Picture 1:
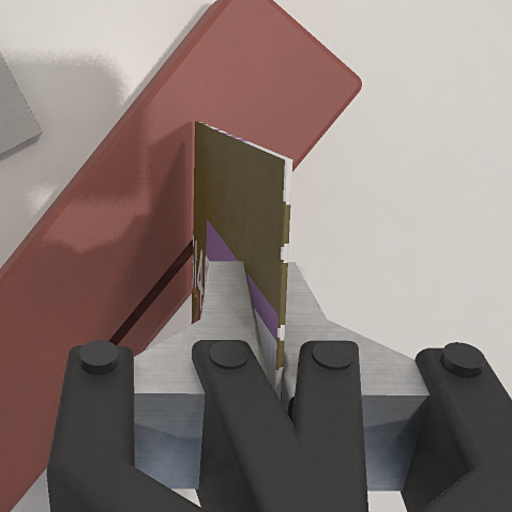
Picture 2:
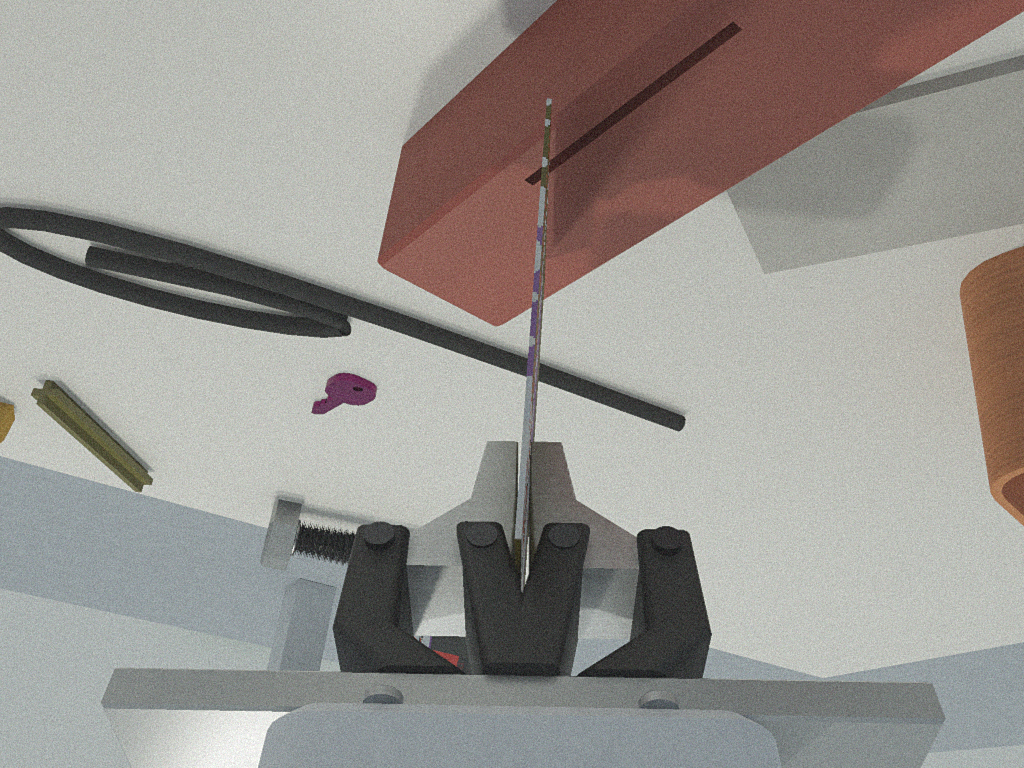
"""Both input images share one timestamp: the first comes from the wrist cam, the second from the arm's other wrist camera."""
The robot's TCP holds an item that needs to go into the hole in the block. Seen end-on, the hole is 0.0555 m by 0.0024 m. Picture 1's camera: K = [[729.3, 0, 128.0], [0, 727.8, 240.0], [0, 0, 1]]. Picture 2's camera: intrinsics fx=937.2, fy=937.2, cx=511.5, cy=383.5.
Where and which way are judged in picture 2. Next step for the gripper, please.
Tilt the item's back end 3° to the far side, pivoting on its tip. Turn it 39° clockwise, as seen from its back end. Move the item 13.3 mm right and 20.5 mm to the near side. Then slide it straight in.
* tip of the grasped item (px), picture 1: (194, 236)
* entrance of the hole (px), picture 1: (136, 314)
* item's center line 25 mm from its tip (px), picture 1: (209, 261)
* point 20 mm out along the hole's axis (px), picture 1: (143, 339)
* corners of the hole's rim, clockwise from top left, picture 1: (204, 225), (211, 231), (70, 402), (62, 396)
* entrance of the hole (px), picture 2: (621, 113)
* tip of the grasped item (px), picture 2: (545, 201)
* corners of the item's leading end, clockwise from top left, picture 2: (546, 103), (551, 104), (544, 278), (541, 278)
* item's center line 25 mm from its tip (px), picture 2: (539, 297)
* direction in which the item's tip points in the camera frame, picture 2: [0.07, -0.85, 0.53]
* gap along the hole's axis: 5.5 mm
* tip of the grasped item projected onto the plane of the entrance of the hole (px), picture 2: (548, 180)
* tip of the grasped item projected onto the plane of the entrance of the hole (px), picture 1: (191, 232)
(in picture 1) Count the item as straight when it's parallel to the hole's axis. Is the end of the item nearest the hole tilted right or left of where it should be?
right
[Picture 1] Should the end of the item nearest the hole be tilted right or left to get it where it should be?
left
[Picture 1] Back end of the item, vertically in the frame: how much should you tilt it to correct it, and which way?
3°, up
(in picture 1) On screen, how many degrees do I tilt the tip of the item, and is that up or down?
3°, down
